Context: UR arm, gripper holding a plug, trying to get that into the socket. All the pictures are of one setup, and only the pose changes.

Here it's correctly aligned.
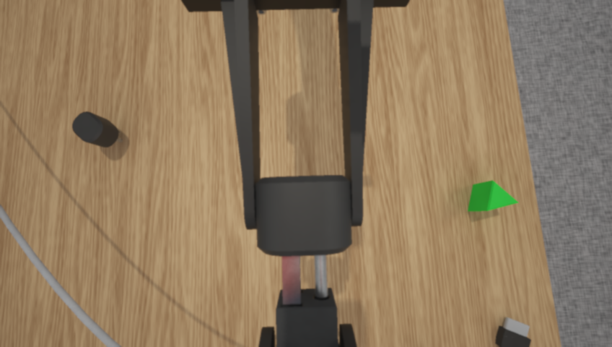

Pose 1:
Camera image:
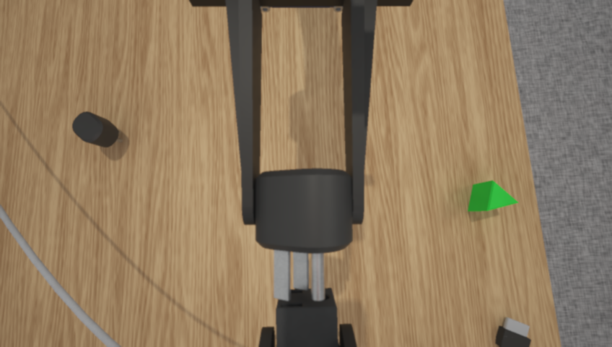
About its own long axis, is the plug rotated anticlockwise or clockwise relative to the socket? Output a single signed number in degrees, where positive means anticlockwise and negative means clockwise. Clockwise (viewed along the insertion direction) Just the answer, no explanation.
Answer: -31
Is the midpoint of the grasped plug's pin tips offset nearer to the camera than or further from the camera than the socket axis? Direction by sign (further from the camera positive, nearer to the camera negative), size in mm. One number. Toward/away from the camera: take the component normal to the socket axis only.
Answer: -4.4
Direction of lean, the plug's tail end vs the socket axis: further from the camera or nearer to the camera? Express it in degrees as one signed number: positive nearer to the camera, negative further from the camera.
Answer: -2
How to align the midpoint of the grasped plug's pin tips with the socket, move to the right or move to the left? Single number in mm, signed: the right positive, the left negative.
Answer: 0.9

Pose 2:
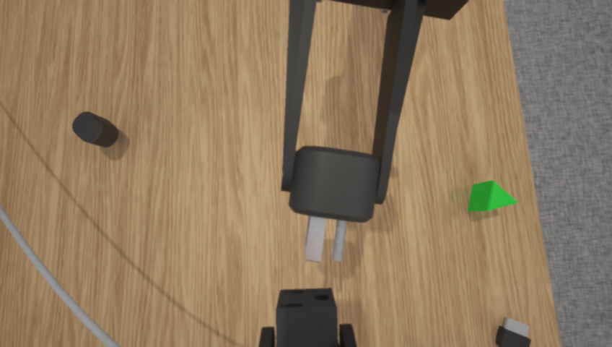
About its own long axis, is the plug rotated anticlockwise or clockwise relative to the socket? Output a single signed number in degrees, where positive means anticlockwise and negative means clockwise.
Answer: 3
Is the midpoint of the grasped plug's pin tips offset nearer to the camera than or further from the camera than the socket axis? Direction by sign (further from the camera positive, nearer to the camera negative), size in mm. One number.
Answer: 12.1
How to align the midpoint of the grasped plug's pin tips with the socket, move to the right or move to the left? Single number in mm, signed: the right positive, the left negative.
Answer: -7.3

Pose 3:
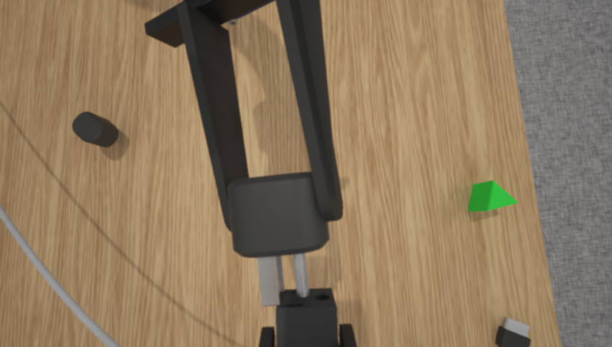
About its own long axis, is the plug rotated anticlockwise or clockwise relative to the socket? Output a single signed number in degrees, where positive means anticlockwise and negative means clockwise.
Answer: -4
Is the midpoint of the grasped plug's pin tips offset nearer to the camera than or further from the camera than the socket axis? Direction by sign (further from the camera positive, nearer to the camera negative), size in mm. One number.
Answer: -1.1
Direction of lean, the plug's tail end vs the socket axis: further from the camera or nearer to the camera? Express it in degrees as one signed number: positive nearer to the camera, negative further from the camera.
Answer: 0
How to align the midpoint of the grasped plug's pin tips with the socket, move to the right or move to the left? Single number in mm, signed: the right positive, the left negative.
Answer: 6.9

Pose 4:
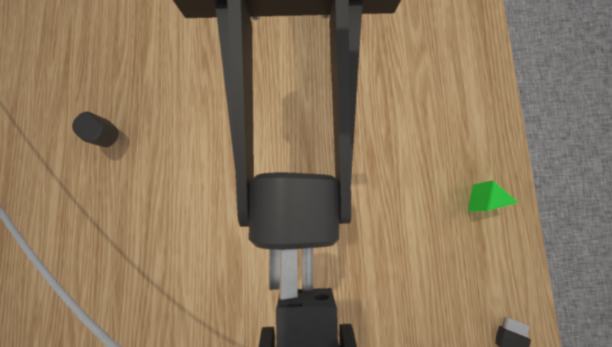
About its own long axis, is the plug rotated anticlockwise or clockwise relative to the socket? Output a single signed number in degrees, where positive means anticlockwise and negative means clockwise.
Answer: 26
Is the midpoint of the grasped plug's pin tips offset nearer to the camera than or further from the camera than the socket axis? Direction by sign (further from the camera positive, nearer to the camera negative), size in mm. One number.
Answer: 3.5
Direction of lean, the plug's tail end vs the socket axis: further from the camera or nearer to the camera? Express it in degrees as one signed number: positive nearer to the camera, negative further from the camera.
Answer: -4
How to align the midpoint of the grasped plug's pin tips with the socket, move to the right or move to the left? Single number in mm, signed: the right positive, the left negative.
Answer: 4.5

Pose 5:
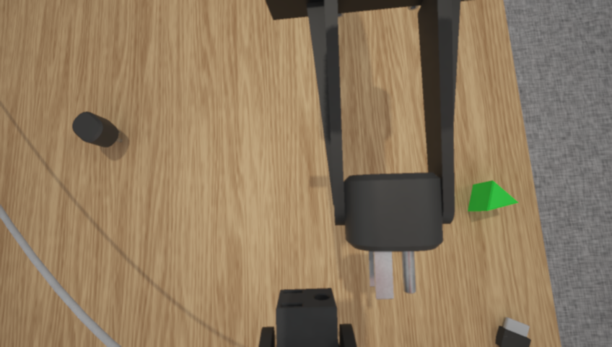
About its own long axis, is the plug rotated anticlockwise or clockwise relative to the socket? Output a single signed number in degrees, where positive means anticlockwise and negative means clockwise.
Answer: -3
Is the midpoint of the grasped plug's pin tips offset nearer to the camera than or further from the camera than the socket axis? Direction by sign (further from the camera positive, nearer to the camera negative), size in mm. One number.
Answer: 6.7
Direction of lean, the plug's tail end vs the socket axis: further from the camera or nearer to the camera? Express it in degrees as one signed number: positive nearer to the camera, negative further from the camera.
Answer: 0
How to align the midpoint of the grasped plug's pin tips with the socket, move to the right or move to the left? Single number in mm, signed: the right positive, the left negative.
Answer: -33.4

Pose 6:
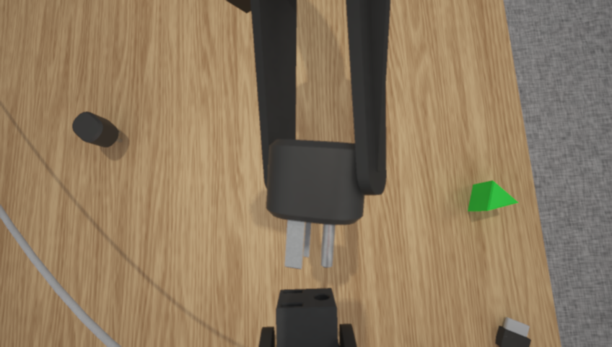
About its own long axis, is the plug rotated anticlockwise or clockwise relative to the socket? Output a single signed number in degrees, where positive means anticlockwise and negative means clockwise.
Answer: -13
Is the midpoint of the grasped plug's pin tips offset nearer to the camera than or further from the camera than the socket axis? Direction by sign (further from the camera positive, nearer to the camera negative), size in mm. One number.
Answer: -1.0
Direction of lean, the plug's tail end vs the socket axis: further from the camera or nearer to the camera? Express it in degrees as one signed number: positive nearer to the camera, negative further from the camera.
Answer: 6
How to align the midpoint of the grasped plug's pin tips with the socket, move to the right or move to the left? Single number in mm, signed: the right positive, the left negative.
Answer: -2.2

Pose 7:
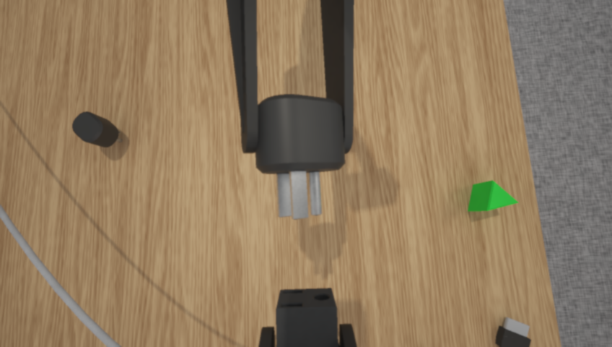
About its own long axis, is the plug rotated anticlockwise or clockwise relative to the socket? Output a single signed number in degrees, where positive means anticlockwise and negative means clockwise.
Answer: 29
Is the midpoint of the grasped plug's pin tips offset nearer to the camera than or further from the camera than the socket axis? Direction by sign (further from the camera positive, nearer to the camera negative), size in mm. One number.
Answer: 5.0
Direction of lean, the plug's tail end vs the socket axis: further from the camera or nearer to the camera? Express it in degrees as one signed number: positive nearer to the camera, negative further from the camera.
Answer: -1
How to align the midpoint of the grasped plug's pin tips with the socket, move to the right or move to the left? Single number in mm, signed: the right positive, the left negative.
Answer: -0.1
